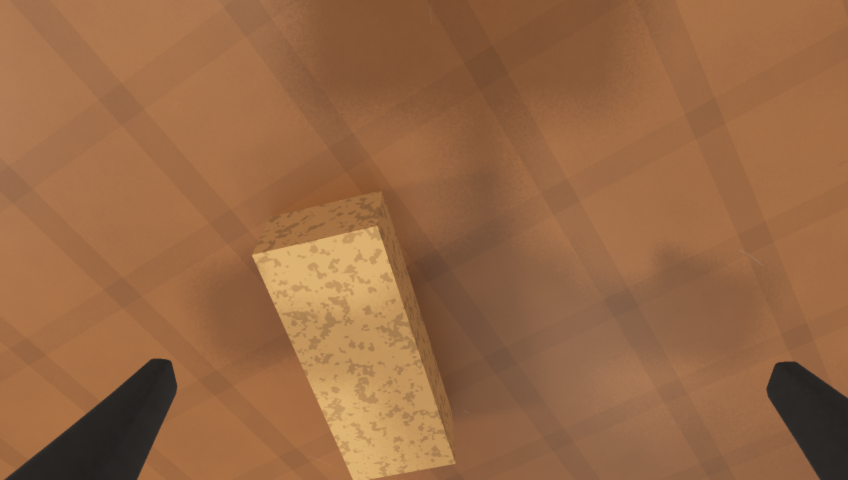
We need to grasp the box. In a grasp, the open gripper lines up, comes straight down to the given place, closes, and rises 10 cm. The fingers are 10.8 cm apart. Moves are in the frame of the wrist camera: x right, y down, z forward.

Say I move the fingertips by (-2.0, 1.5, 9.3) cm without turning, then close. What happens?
It's held firmly, and lifts cleanly.

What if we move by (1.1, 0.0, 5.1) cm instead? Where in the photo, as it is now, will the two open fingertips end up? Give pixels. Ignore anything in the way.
(294, 333) and (703, 335)

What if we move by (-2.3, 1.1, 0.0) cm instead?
(45, 437) and (642, 439)

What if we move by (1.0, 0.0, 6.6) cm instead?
(300, 324) and (675, 326)
